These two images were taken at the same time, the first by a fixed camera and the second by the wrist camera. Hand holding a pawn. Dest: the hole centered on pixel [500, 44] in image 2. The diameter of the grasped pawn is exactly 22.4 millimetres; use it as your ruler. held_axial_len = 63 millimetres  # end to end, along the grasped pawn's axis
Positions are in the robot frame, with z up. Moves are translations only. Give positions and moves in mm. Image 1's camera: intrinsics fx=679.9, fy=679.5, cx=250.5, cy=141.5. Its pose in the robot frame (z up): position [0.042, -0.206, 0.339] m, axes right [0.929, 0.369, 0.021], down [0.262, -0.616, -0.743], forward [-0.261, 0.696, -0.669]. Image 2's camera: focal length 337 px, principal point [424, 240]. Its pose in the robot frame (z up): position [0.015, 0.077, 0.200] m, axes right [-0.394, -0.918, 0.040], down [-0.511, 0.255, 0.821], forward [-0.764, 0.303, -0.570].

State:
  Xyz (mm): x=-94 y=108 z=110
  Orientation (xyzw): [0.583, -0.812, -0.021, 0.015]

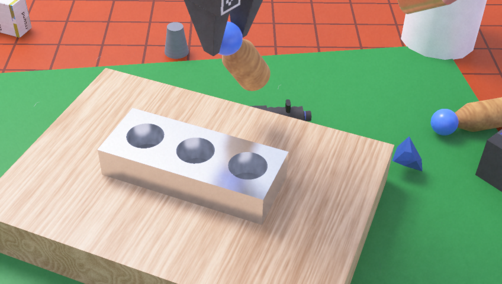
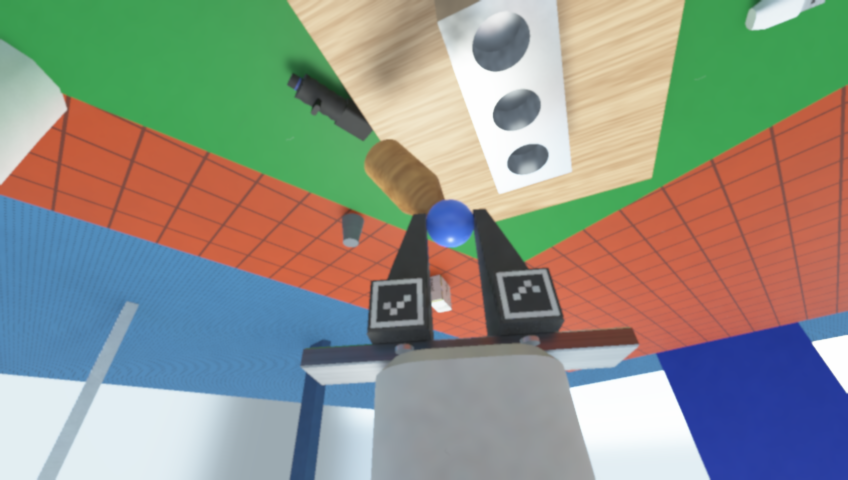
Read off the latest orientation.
[0.583, -0.812, -0.021, 0.015]

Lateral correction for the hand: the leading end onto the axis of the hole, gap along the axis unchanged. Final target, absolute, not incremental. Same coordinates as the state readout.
x=-72 y=41 z=110

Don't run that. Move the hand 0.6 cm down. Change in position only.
x=0 y=0 z=-6
